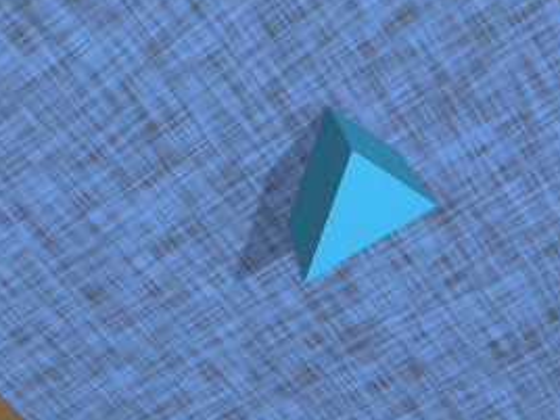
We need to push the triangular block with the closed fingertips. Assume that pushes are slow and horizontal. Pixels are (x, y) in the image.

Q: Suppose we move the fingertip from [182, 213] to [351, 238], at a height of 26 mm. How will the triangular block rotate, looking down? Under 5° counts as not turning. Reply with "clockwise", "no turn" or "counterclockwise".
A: counterclockwise
